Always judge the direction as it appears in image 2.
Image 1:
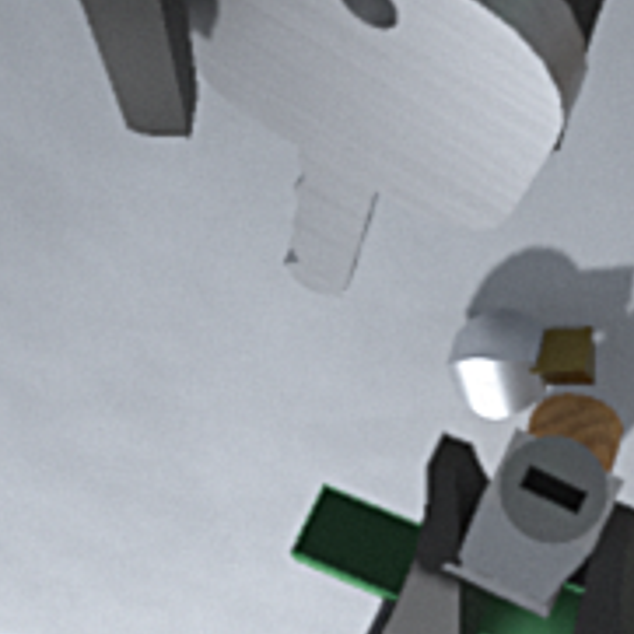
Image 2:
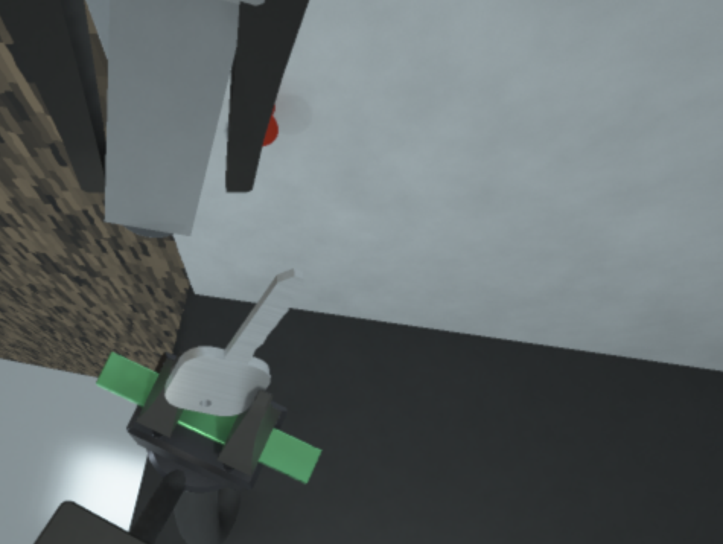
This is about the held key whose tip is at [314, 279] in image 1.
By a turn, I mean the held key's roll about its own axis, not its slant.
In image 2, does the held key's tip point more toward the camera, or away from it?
Toward

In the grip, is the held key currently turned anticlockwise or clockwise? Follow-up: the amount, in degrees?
23 degrees anticlockwise

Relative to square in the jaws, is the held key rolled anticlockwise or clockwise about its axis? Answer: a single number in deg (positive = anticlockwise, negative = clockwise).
23
